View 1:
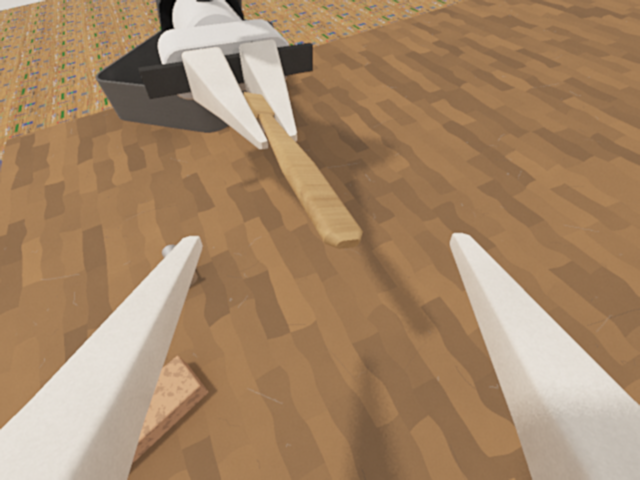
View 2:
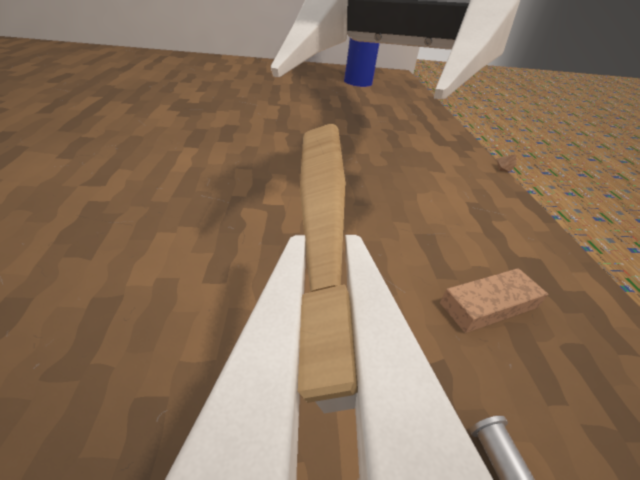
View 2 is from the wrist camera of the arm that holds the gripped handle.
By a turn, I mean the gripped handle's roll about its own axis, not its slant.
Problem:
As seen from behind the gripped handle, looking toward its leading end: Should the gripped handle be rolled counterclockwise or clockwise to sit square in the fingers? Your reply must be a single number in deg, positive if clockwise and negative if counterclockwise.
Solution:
17.8

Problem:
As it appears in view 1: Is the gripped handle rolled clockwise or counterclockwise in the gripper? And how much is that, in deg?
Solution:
clockwise, 17.8°
